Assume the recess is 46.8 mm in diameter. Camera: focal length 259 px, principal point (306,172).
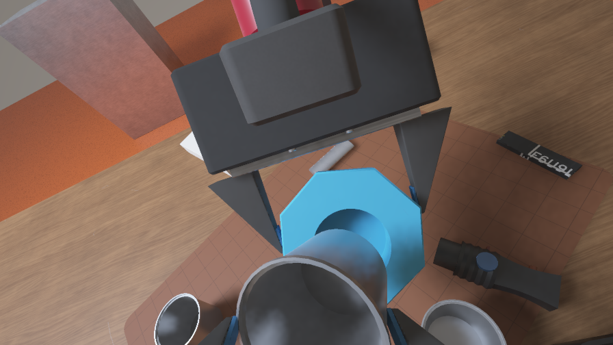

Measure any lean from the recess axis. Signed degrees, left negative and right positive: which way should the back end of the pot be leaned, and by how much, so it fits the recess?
+14°
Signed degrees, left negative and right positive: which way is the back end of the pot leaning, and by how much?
-14°
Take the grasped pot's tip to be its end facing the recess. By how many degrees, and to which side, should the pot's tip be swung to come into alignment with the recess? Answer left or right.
14 degrees, left
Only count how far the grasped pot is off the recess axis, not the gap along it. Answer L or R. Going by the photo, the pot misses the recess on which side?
L
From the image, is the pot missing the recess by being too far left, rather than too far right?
Yes
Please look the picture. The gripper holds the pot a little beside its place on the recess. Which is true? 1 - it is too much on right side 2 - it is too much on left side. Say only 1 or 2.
2
